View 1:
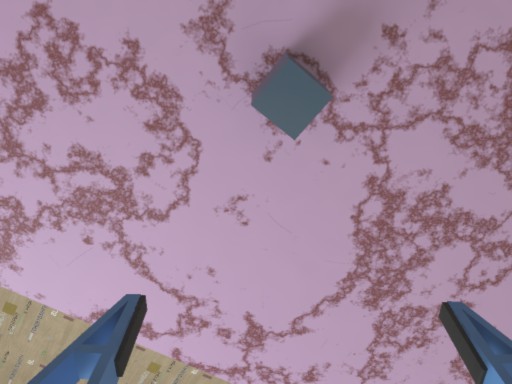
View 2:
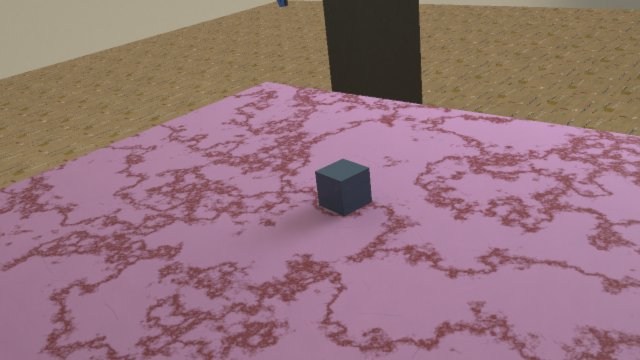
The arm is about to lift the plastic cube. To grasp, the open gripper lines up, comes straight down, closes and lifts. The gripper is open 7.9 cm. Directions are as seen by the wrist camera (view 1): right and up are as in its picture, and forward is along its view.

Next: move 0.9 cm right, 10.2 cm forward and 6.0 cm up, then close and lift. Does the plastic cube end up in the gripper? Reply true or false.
false

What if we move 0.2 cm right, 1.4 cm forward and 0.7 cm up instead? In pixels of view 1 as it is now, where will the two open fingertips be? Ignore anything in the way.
[166, 267] and [425, 273]

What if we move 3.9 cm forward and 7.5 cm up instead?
[175, 67] and [391, 72]

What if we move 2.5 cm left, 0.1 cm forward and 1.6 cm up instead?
[55, 243] and [344, 249]

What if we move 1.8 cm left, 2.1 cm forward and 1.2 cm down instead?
[107, 323] and [353, 328]
